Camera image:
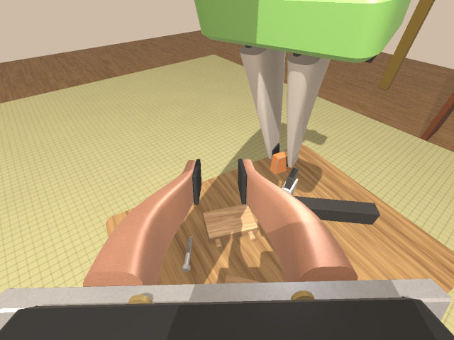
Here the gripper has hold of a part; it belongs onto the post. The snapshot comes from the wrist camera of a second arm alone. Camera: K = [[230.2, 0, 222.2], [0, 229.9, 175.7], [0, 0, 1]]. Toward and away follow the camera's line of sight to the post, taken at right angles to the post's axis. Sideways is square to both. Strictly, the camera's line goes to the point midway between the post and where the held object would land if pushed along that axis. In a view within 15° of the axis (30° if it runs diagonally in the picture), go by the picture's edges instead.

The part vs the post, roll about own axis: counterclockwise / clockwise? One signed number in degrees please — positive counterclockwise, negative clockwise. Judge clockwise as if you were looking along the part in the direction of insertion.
-30
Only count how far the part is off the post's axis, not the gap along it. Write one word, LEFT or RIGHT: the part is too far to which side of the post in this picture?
LEFT
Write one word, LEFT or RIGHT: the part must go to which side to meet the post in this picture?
RIGHT
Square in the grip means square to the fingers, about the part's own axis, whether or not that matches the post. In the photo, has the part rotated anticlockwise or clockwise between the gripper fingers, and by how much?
It has rotated 23° clockwise between the fingers.
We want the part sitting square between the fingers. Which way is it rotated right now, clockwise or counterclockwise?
Right now it's rotated clockwise, by 23°.
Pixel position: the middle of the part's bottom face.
(280,169)
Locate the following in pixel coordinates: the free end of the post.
(293,173)
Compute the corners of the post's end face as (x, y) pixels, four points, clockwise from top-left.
(293,167), (299,169), (293,179), (287,177)
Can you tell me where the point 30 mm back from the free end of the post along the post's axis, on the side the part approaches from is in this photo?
(300,151)
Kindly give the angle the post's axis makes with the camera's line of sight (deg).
50
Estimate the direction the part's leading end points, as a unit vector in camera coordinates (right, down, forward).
[-0.02, 0.78, 0.62]
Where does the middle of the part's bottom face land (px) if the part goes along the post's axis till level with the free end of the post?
(280,170)
